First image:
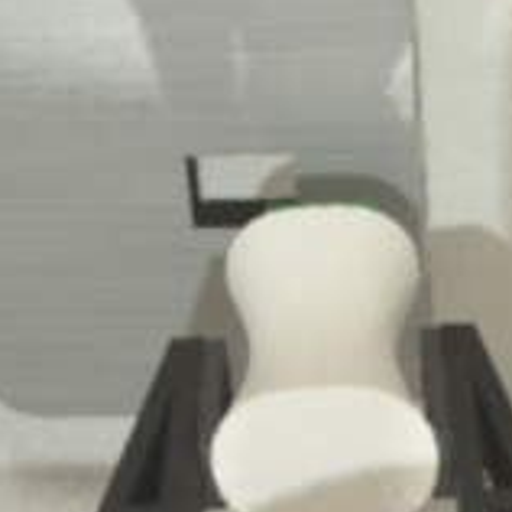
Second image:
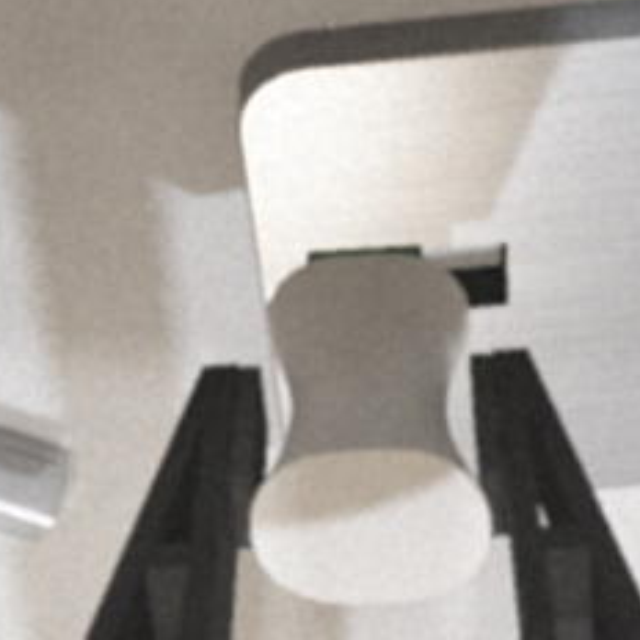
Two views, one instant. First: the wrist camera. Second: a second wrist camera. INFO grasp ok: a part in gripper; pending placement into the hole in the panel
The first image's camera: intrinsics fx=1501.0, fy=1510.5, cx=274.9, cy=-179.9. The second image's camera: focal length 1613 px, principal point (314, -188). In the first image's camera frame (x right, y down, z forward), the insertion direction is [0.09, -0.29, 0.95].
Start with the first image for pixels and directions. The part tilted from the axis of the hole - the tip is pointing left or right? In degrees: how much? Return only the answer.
left, 5 degrees
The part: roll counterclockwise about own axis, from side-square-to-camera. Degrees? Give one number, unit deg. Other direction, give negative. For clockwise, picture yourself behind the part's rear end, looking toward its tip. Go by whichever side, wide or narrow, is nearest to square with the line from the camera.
4
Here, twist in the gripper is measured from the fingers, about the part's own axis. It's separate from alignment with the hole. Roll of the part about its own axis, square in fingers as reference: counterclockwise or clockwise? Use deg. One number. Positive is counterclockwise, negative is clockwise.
0
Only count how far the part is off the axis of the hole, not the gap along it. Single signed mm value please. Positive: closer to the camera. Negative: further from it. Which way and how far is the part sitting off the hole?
-1.7
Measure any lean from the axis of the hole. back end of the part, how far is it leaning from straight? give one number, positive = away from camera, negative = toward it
+5°
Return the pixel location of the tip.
(322, 233)
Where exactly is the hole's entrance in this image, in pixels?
(242, 191)
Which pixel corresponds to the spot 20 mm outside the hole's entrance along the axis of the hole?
(219, 297)
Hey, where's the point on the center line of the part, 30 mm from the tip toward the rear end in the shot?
(324, 441)
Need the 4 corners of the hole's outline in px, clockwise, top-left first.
(185, 156), (292, 154), (298, 226), (193, 228)
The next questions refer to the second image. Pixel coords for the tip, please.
(367, 280)
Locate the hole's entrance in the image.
(451, 280)
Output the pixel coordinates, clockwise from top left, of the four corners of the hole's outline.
(392, 254), (507, 242), (509, 305), (397, 316)
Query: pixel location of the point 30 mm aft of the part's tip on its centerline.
(370, 506)
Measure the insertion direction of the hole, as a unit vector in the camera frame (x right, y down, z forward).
[-0.05, -0.49, 0.87]
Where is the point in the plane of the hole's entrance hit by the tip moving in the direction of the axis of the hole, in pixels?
(365, 262)
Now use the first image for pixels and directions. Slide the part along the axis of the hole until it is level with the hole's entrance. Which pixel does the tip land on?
(323, 220)
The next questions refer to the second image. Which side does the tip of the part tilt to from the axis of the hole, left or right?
right
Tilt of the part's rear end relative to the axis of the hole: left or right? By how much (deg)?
left, 3 degrees
